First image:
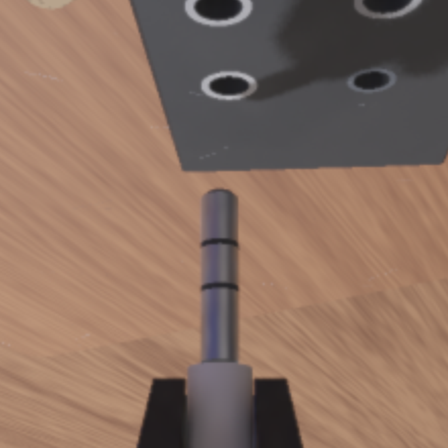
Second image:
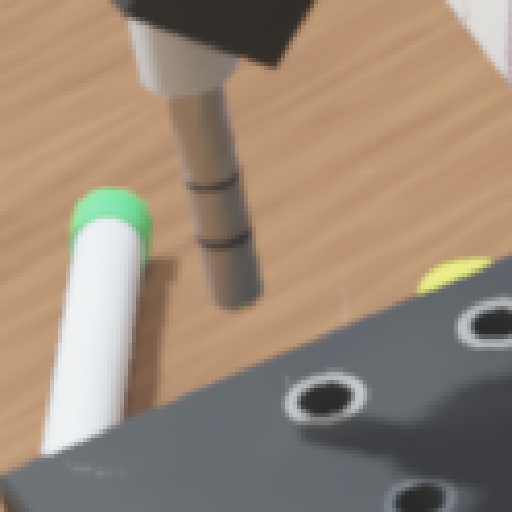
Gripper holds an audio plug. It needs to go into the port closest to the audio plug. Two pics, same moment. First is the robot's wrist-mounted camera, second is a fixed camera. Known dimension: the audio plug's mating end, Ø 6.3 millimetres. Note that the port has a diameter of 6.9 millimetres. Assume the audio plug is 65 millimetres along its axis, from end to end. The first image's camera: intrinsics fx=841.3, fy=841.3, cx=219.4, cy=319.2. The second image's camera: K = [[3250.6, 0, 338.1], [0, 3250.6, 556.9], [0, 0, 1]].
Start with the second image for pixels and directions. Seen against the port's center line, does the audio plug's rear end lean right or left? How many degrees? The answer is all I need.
0 degrees

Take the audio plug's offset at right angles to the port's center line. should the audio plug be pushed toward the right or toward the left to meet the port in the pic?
toward the right
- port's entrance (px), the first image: (229, 85)
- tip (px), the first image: (219, 193)
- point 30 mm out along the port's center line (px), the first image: (229, 259)
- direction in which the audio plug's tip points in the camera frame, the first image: [0.00, -0.97, 0.22]
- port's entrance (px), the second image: (325, 399)
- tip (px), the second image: (239, 299)
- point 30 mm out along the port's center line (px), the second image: (281, 181)
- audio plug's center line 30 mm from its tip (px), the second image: (190, 69)
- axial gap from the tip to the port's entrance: 16 mm
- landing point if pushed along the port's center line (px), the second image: (264, 413)
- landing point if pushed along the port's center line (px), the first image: (219, 105)

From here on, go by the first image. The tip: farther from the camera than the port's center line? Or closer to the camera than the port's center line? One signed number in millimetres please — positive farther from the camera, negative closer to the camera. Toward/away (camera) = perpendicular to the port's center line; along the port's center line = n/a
7
